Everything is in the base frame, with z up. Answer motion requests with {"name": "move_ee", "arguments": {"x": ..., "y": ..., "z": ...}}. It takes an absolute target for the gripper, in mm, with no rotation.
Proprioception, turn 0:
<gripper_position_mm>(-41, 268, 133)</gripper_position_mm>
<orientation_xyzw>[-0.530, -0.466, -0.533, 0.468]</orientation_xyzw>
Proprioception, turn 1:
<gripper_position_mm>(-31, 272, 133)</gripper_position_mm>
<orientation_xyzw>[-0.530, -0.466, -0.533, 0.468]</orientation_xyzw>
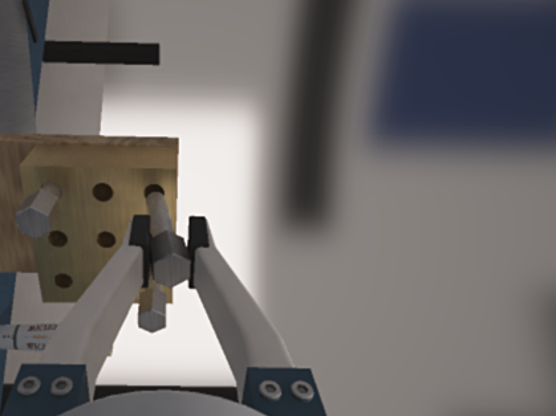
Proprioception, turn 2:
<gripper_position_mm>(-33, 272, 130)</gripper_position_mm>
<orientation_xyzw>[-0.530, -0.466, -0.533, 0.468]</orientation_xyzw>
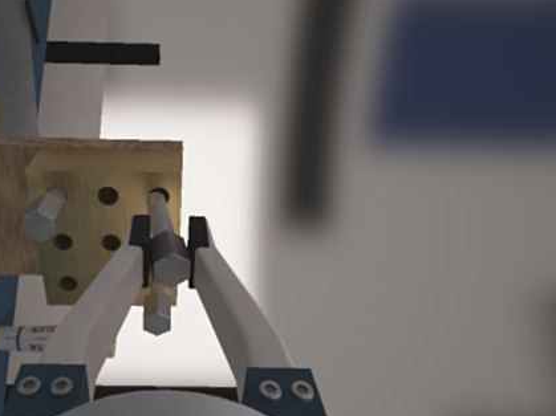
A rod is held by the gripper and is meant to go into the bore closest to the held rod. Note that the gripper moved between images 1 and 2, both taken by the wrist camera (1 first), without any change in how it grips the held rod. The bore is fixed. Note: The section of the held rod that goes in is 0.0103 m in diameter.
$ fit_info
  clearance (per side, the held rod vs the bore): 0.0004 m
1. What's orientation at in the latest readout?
[-0.530, -0.466, -0.533, 0.468]
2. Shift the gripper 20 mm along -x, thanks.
{"name": "move_ee", "arguments": {"x": -53, "y": 272, "z": 130}}
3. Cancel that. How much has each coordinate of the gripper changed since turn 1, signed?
(-2, 0, -3)
